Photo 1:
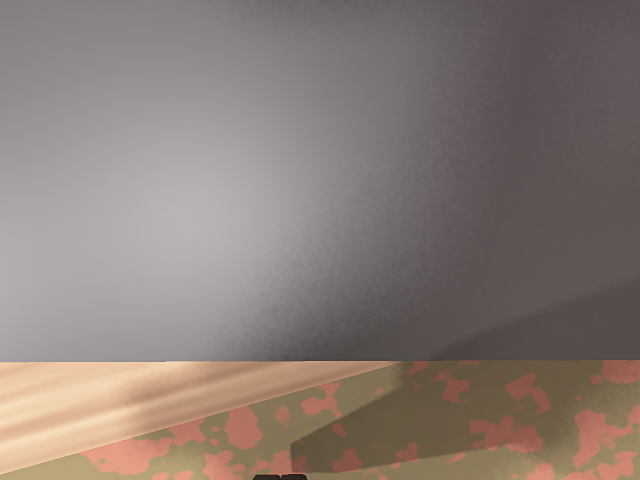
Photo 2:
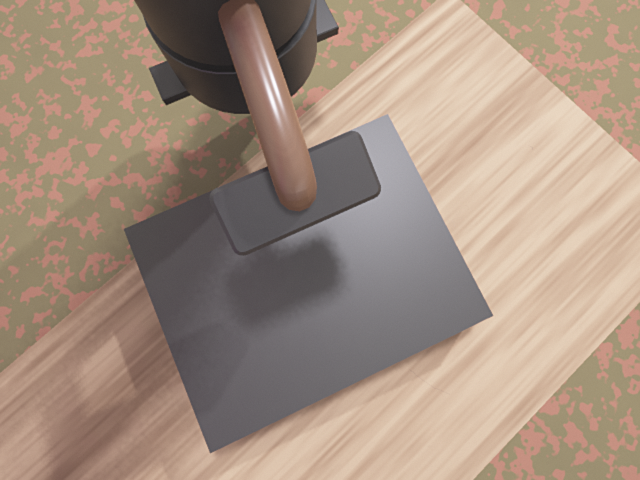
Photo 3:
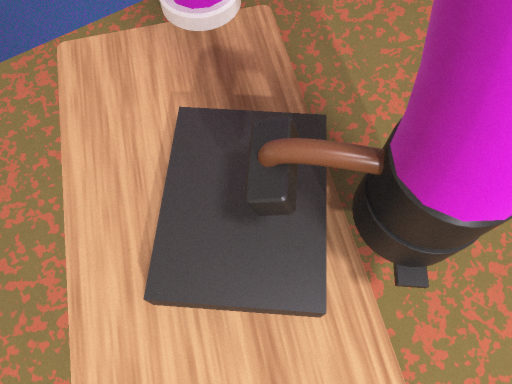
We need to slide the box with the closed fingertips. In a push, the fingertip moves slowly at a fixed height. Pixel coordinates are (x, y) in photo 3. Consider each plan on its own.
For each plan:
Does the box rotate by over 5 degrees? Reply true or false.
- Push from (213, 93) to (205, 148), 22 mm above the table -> true
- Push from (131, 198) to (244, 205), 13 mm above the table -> false
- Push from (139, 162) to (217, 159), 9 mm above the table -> true
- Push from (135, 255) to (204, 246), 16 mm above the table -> true
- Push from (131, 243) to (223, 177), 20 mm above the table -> true
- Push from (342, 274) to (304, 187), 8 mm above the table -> true
